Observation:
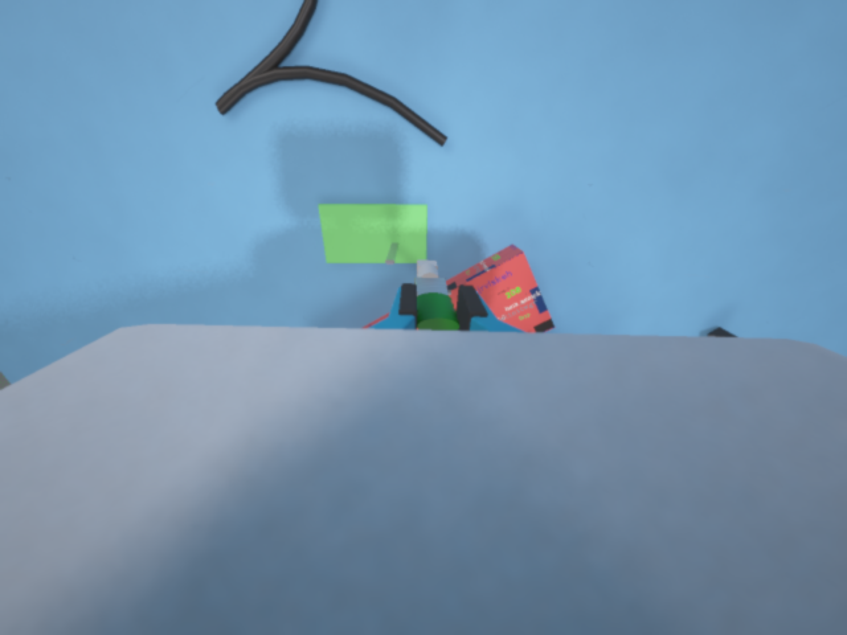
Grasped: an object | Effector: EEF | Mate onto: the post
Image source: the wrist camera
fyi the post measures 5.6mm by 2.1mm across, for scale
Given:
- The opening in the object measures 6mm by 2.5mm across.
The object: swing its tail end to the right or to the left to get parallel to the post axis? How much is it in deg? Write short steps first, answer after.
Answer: Leading end at x=426, y=266
50 mm back along its center line: x=434, y=305
If it were straight, that would be at x=431, y=301
The difference has a component of 3.4 px to the right
At about 2.49 px/mm, that's 3.4 / 2.49 = 1.4 mm
Its tail end leans asin(1.4 / 50) = 2° that way, so its leading end points to the left
Answer: left, 2 degrees
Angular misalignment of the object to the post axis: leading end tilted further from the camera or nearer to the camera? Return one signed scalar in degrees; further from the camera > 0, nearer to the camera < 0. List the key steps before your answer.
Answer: Leading end at x=426, y=266
50 mm back along its center line: x=434, y=305
If it were straight, that would be at x=431, y=301
The difference has a component of 3.9 px further from the camera
At about 2.31 px/mm, that's 3.9 / 2.31 = 1.7 mm
Its tail end leans asin(1.7 / 50) = 2° that way, so its leading end points nearer to the camera
Answer: -2
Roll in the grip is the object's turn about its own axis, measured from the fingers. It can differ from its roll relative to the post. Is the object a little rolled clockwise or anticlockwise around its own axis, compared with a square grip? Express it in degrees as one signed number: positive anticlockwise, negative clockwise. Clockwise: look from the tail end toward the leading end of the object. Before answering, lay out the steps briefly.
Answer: Across its leading end, its midline runs from x=416, y=266 to x=435, y=266
Square in the fingers, that would run from x=416, y=266 to x=435, y=266
So it's rolled about 0°
Answer: 0
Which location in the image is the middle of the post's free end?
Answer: x=389, y=262
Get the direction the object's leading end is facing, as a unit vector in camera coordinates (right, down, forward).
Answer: [-0.03, -0.50, 0.87]
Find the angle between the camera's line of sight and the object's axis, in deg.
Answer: 19 degrees
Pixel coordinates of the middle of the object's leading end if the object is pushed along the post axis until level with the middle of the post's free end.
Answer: x=425, y=263
